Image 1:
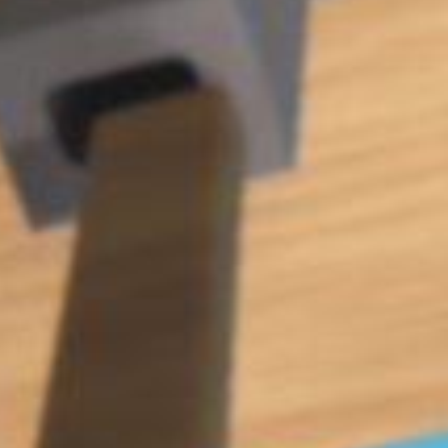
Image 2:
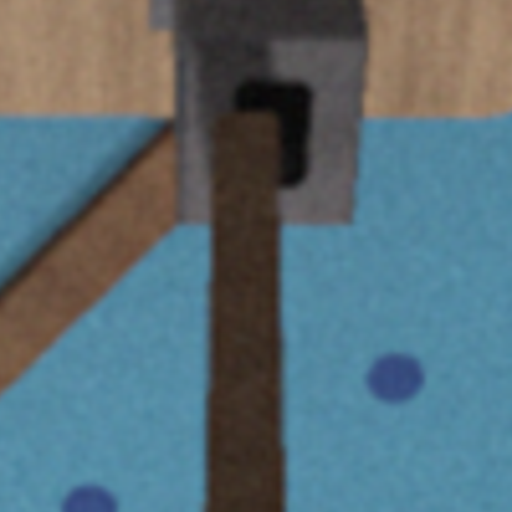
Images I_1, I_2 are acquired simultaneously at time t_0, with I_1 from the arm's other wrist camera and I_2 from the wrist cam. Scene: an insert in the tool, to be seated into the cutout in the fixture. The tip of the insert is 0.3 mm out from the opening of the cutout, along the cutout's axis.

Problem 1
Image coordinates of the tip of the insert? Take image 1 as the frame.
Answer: (171, 133)
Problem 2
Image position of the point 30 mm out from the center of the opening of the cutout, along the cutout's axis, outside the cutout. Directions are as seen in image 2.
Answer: (296, 396)
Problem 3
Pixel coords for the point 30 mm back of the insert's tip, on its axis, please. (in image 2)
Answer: (243, 431)
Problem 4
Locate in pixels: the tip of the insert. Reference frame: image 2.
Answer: (244, 160)
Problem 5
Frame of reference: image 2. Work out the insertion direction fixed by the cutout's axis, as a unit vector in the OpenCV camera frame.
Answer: [0.00, -0.57, 0.82]
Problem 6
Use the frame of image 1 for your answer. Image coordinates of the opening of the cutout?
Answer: (129, 112)
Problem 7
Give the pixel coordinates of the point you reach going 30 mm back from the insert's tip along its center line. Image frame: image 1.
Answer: (136, 417)
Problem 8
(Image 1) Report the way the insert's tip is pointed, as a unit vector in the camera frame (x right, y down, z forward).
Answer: [-0.04, -0.39, 0.92]
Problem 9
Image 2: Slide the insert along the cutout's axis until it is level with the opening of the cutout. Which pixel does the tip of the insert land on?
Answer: (243, 158)
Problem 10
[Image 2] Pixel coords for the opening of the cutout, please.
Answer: (270, 134)
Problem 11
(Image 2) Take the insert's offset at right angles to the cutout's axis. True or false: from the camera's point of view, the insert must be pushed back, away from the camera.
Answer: False
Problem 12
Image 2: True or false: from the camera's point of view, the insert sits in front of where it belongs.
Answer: False
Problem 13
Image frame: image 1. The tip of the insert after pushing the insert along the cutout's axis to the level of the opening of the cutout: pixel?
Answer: (171, 130)
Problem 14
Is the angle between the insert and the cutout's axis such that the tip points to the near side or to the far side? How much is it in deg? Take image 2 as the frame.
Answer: near side, 1°
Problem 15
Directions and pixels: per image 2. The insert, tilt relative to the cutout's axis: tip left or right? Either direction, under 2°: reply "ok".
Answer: right
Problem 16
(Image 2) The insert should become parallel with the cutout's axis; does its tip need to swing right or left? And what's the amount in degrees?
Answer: left, 3°
